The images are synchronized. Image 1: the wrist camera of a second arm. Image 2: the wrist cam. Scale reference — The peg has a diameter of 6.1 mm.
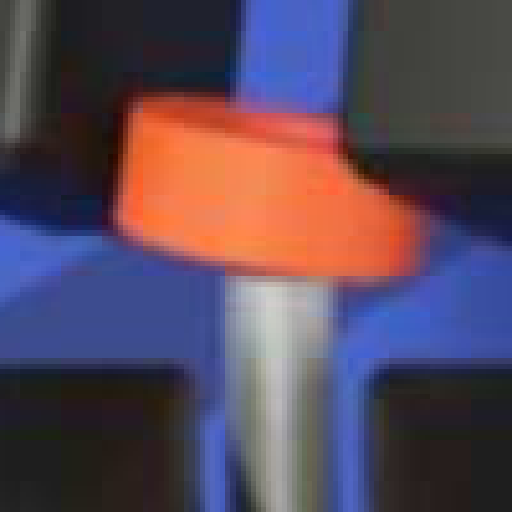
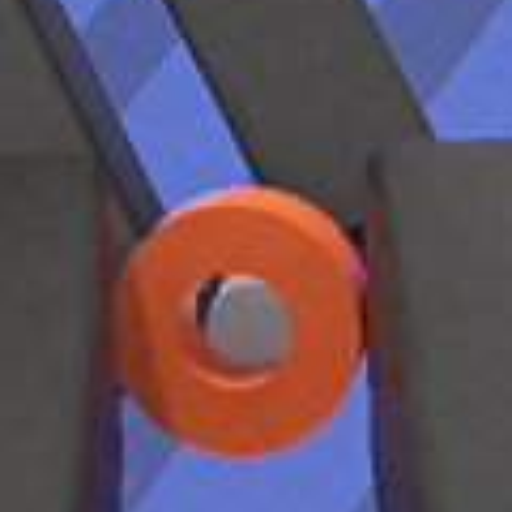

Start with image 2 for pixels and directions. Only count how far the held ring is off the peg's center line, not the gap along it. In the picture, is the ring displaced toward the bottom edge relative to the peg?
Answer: No
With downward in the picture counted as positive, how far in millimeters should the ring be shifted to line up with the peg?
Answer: +1.5 mm
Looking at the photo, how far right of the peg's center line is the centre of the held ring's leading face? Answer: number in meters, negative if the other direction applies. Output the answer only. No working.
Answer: -0.0001
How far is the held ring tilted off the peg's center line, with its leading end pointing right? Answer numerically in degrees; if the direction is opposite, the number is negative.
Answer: 7
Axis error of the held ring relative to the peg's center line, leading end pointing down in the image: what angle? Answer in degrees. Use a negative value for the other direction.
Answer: -6
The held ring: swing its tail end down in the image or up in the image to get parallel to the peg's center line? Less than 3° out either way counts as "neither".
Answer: Up
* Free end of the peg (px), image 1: (280, 267)
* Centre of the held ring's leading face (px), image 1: (268, 246)
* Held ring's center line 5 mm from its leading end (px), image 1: (282, 152)
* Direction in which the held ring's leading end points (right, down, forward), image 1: [-0.15, 0.97, 0.16]
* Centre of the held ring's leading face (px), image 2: (250, 308)
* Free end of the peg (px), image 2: (251, 329)
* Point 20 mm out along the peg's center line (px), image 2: (237, 371)
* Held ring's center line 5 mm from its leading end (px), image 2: (237, 326)
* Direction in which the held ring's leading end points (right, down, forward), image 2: [0.16, -0.13, 0.98]
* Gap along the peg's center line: 0.0014 m
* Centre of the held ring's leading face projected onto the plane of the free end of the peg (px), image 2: (250, 306)
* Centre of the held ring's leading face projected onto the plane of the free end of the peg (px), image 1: (268, 273)
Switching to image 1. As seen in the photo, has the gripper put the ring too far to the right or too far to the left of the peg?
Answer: It has put it too far to the left.
